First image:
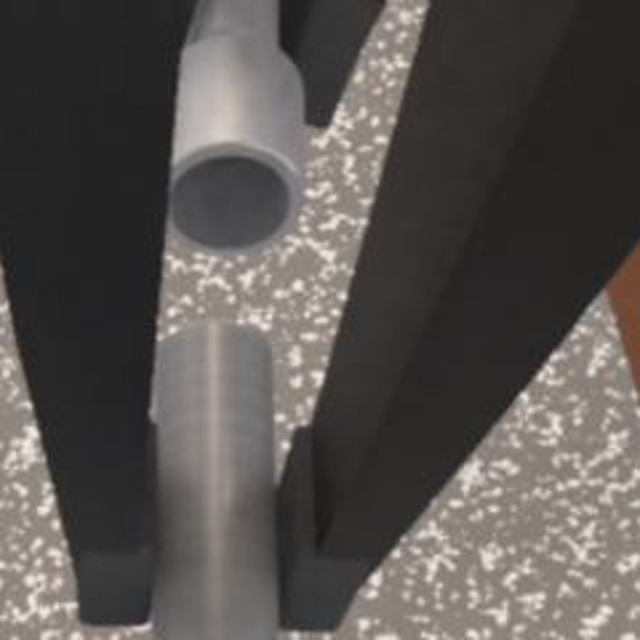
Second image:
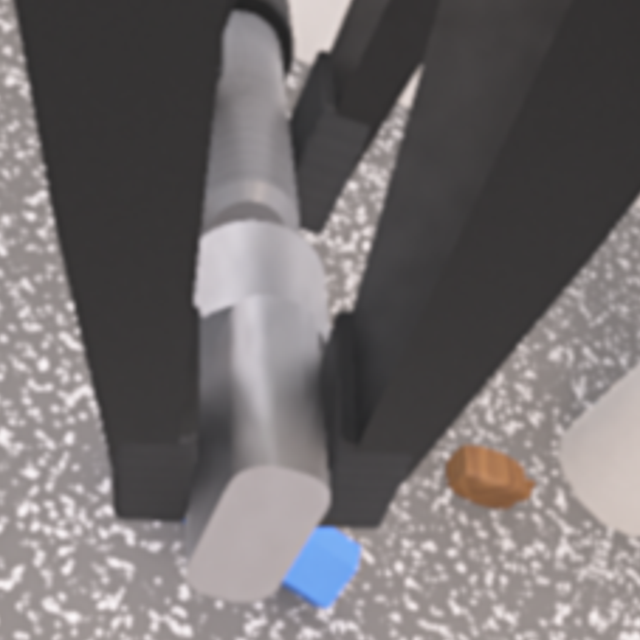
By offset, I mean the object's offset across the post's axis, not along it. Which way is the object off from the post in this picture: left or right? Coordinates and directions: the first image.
right
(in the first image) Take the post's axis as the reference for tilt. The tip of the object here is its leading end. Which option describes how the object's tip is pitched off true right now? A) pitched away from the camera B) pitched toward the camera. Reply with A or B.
B
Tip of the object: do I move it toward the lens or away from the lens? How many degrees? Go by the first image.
Away from the lens, 2°
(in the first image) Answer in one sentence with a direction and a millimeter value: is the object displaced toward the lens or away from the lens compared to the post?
It is displaced 3.7 mm toward the lens.
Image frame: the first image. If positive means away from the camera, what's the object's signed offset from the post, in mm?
-3.7 mm
